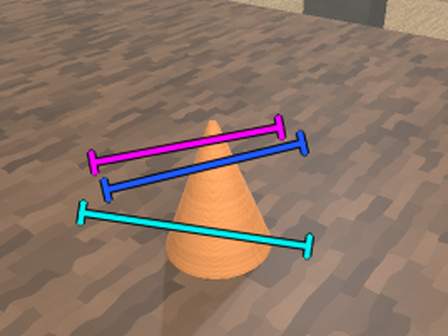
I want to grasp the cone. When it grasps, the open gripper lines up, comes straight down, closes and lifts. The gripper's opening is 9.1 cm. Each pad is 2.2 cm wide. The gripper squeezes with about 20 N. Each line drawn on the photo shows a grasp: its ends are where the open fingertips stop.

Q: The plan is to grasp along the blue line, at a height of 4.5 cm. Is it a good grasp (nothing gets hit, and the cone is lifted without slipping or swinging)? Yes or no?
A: Yes
